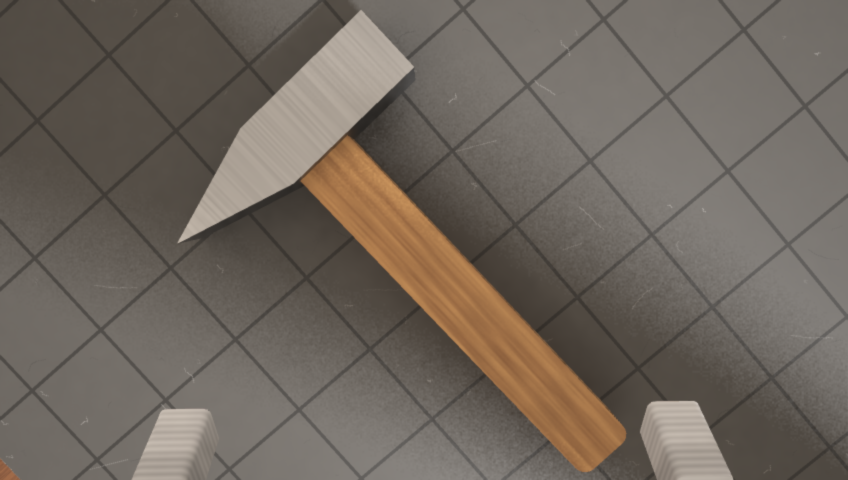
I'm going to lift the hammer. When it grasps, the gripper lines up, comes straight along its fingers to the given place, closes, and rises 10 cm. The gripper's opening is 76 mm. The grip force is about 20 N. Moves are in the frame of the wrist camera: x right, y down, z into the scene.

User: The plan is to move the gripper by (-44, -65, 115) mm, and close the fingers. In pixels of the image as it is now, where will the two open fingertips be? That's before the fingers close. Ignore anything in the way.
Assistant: (200, 151) and (408, 147)

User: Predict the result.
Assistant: It slips out of the fingers as they lift.

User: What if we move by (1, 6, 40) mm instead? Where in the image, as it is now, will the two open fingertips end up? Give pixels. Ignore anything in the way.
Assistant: (273, 397) and (586, 392)

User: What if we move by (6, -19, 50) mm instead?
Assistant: (302, 293) and (596, 288)
